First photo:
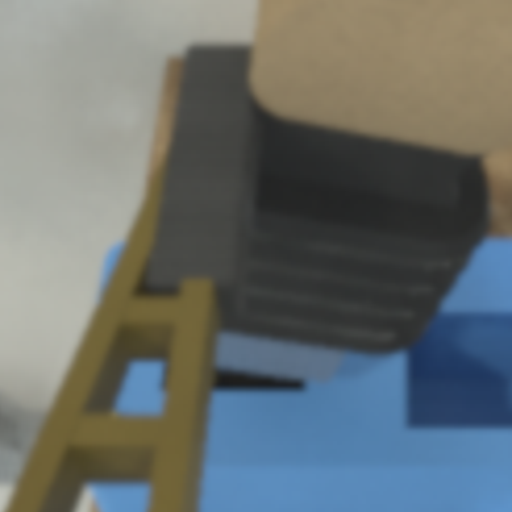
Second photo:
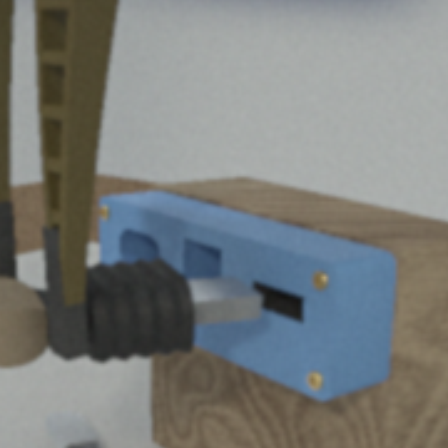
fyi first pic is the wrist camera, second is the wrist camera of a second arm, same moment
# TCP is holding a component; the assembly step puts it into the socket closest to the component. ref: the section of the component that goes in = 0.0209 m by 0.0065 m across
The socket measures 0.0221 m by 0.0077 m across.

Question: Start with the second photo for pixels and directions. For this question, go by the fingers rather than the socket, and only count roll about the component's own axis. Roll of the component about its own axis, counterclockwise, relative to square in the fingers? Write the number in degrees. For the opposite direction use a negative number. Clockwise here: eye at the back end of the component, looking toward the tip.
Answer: 0
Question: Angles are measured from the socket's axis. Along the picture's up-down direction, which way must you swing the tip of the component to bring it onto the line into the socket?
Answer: Upward
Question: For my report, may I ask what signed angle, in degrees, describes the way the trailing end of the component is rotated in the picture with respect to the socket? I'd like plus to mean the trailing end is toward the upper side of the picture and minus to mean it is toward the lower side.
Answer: +5°
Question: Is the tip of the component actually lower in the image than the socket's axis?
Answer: no
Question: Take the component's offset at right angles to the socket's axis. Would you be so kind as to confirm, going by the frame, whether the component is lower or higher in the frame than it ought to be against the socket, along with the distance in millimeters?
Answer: Higher, 2.9 mm
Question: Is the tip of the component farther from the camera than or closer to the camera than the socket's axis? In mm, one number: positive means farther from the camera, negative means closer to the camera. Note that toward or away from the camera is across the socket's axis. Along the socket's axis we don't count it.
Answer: 3.9
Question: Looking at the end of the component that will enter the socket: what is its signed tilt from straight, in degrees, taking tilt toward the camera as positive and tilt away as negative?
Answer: 17°
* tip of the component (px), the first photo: (261, 354)
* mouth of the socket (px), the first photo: (234, 368)
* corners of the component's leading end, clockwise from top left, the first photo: (197, 326), (326, 346), (325, 383), (192, 363)
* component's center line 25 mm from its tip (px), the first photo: (301, 264)
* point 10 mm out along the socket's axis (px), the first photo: (228, 336)
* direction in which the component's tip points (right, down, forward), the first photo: [-0.30, 0.63, 0.72]
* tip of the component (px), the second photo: (248, 296)
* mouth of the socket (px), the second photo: (277, 301)
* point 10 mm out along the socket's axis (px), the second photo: (250, 306)
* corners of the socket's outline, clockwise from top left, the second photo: (253, 279), (304, 297), (303, 323), (252, 305)
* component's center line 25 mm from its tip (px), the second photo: (164, 304)
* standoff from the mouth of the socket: 6.9 mm
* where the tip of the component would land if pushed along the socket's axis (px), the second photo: (266, 292)
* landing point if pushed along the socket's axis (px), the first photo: (265, 376)
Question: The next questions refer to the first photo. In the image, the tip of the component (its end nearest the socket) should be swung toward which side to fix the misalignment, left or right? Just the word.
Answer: right
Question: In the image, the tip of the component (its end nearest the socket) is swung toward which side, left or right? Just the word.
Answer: left
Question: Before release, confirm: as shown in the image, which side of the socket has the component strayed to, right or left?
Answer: Right
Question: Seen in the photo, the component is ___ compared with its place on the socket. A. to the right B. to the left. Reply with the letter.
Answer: A
